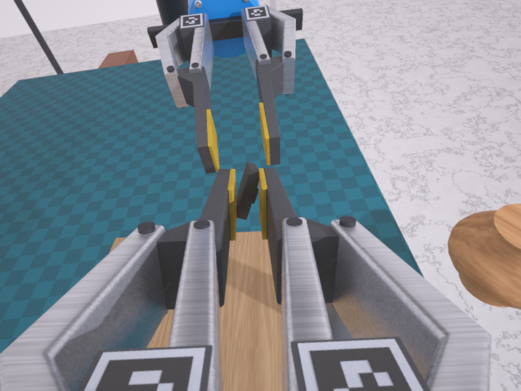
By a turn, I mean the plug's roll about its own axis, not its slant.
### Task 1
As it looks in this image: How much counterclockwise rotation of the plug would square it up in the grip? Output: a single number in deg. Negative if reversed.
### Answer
18

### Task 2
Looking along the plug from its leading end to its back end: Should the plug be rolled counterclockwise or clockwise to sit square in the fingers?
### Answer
Clockwise

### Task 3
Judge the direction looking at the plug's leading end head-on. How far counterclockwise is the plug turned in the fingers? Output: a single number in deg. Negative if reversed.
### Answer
18
